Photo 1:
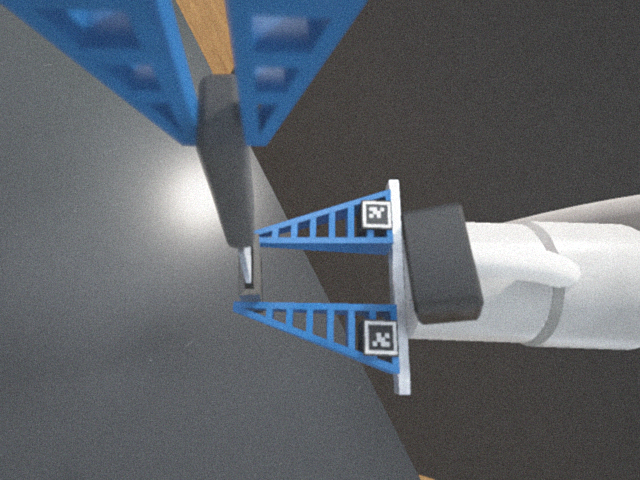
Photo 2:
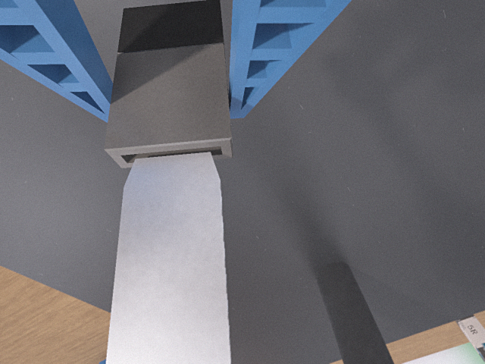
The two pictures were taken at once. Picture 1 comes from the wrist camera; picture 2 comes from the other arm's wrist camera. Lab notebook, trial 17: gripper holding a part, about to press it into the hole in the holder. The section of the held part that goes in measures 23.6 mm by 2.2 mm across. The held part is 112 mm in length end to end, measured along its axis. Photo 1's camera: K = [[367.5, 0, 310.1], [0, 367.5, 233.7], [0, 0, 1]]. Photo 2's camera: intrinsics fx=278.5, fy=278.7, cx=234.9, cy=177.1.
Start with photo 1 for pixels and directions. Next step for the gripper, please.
It's lined up and straight, so slide it straight in.
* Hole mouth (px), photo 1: (248, 263)
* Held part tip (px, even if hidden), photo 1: (249, 263)
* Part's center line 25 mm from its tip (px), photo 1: (246, 246)
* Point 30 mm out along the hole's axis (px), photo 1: (244, 242)
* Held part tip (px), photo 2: (173, 156)
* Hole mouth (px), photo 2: (172, 155)
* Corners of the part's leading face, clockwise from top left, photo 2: (135, 158), (210, 151), (210, 154), (136, 160)
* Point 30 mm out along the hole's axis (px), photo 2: (170, 275)
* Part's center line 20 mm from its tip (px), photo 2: (171, 232)
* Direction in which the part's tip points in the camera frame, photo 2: [-0.08, -0.90, 0.42]
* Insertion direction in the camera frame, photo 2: [-0.08, -0.91, 0.42]
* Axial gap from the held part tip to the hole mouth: 1 mm
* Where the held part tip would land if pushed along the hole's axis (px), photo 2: (173, 154)
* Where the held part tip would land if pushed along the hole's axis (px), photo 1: (249, 263)
